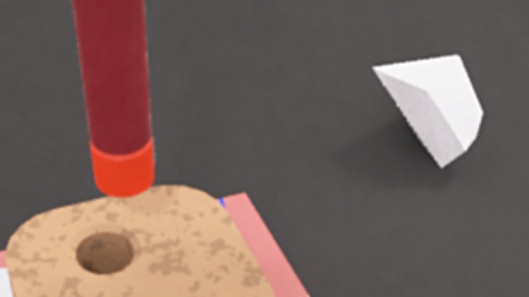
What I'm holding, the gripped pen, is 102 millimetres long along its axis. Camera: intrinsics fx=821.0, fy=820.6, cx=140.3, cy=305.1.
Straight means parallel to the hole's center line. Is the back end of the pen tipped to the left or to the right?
left
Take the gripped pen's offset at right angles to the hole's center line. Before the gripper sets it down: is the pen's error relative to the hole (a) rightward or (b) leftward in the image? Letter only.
a
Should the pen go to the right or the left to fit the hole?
It should go to the left.
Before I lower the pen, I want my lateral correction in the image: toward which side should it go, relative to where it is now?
The left.
